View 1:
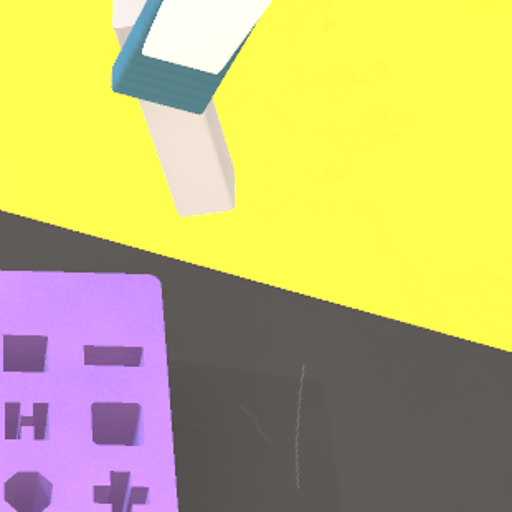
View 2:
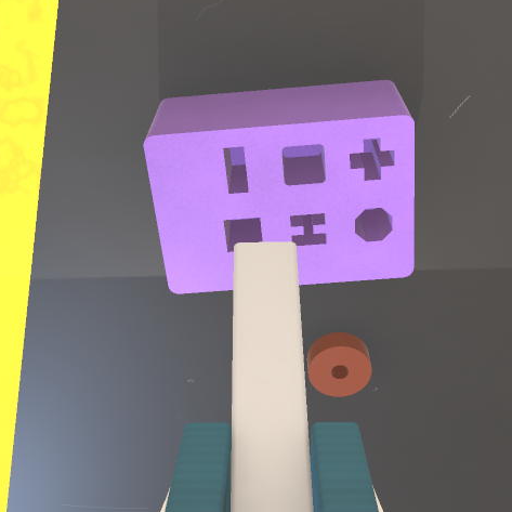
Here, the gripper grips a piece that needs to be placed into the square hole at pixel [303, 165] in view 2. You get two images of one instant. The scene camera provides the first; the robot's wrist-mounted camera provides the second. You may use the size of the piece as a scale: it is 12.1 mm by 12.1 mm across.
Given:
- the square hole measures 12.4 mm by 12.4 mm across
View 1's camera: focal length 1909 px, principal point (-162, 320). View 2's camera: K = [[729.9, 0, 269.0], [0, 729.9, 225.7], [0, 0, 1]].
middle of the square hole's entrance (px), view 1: (117, 423)
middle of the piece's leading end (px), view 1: (206, 192)
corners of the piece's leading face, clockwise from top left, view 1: (178, 174), (234, 166), (234, 210), (177, 217)
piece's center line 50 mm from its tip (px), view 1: (153, 29)
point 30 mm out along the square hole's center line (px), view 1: (131, 350)
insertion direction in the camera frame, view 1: [0.01, 0.60, 0.80]
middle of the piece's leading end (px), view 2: (265, 262)
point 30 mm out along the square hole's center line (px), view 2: (309, 210)
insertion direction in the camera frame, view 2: [0.00, -0.46, 0.89]
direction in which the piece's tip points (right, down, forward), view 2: [-0.02, -0.74, 0.68]
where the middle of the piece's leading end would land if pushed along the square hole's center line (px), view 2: (266, 131)
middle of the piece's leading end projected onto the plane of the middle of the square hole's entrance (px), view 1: (162, 390)
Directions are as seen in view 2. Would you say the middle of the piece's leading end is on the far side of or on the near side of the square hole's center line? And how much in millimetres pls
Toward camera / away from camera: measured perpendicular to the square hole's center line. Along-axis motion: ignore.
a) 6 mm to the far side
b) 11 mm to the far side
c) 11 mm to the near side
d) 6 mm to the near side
c
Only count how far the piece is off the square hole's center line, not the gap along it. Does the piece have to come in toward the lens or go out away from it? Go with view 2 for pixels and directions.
out
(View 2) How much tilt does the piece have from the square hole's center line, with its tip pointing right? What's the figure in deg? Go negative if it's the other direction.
0
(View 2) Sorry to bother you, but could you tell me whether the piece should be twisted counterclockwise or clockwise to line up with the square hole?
Counterclockwise
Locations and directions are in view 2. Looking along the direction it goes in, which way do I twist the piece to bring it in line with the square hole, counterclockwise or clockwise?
Twist it 5° counterclockwise.
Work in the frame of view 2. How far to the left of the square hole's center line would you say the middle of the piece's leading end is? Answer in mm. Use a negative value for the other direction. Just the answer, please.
10
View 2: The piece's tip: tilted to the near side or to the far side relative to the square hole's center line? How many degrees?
near side, 20 deg
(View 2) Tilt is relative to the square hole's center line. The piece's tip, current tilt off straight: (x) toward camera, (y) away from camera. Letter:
x
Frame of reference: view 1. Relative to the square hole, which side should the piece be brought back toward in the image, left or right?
Left
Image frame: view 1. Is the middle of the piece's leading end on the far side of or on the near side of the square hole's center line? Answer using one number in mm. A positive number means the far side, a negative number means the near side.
12
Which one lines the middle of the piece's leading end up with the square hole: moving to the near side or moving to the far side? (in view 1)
near side
